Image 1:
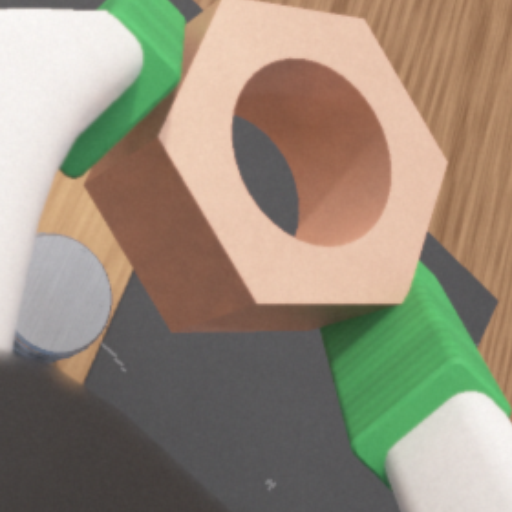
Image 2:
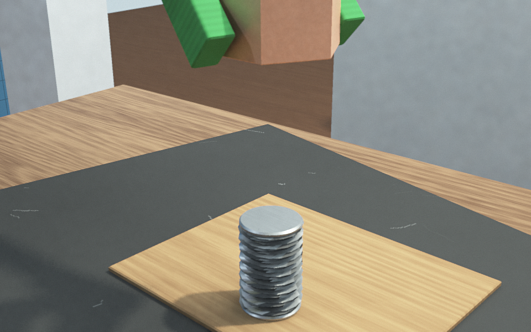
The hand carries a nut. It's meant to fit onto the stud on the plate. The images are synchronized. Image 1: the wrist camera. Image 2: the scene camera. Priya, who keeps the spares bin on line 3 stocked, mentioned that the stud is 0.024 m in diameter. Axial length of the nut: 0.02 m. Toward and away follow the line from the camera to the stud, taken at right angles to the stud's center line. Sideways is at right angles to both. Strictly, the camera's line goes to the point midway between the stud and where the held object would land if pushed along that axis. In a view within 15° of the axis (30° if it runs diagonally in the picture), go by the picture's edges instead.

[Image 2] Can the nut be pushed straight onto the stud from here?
Not yet. Shift the nut 2 mm left and 1 mm toward the camera. Then guide it straight on.
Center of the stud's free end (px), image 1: [57, 293]
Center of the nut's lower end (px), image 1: [227, 194]
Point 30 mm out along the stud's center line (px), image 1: [133, 255]
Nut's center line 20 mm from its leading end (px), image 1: [312, 151]
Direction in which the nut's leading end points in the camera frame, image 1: [-0.51, 0.26, 0.82]
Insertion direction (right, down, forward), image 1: [-0.51, 0.27, 0.82]
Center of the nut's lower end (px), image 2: [276, 49]
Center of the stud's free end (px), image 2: [270, 218]
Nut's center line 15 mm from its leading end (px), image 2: [276, 2]
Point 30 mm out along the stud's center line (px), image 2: [270, 139]
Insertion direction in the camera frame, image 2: [0.00, 0.92, 0.38]
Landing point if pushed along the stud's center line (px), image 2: [275, 217]
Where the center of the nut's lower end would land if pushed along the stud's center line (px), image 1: [50, 285]
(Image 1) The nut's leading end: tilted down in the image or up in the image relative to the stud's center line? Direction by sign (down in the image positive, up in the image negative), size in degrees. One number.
0
